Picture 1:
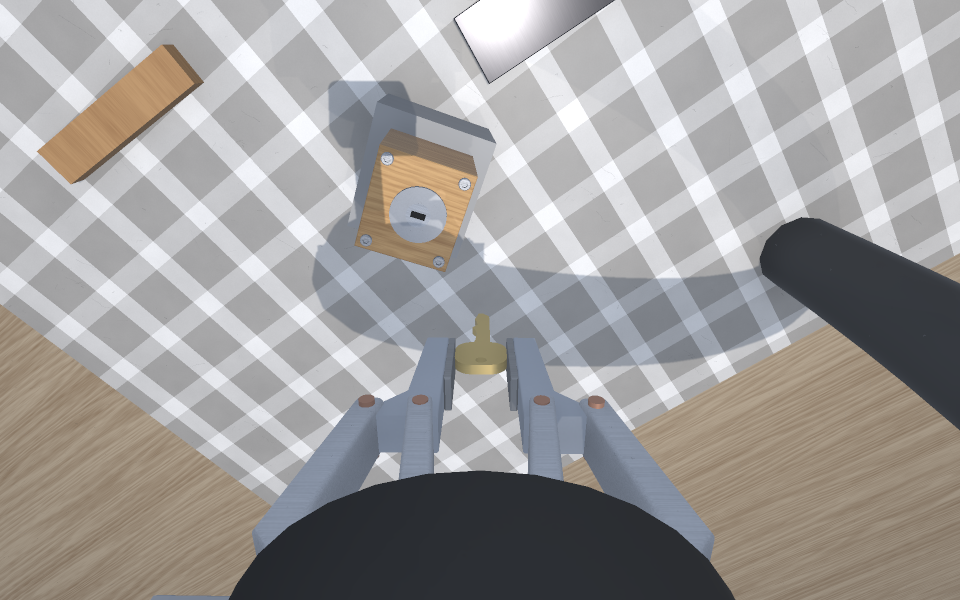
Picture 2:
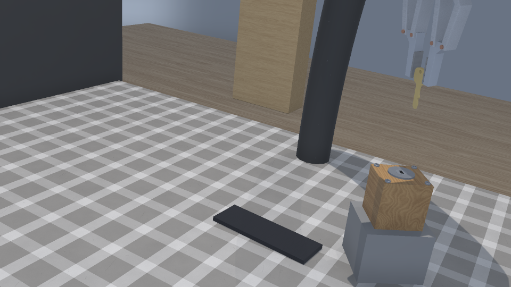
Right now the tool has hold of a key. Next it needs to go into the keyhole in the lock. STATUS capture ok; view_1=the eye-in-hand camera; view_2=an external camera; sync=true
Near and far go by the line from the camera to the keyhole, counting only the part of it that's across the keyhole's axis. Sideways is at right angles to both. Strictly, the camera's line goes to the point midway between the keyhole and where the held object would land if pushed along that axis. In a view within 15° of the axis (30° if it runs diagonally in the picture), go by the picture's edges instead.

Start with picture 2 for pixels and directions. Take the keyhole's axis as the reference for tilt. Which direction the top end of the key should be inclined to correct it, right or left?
It should be inclined to the right.
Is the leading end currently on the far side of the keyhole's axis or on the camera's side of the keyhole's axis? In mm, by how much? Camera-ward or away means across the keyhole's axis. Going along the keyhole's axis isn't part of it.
far side, 40 mm
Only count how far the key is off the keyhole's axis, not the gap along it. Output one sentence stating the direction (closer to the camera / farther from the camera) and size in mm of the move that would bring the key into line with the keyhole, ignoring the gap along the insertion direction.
Move it 40 mm closer to the camera.
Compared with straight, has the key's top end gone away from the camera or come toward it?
Toward
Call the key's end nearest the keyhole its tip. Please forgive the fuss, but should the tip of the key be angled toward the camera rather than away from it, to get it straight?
Yes
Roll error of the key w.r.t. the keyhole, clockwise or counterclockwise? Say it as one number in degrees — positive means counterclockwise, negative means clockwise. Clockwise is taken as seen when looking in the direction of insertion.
19.2
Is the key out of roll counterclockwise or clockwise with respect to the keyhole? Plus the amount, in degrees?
counterclockwise, 19.2 degrees
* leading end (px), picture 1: (480, 316)
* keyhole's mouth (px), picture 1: (418, 215)
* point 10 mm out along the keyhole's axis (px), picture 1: (417, 221)
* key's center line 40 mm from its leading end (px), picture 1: (480, 357)
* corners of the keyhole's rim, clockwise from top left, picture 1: (411, 210), (426, 214), (424, 221), (409, 216)
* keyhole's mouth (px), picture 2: (401, 172)
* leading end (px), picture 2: (414, 108)
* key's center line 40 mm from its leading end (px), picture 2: (420, 76)
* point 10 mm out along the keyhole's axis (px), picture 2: (403, 164)
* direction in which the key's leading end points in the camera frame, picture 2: [-0.02, 0.88, 0.47]
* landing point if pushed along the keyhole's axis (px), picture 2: (403, 159)
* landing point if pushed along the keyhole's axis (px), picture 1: (473, 260)
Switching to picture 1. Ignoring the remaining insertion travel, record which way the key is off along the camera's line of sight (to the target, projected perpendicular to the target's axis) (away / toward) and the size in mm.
Away, 25 mm
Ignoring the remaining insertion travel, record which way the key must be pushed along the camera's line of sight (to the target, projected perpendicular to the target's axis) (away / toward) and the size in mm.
Toward, 25 mm
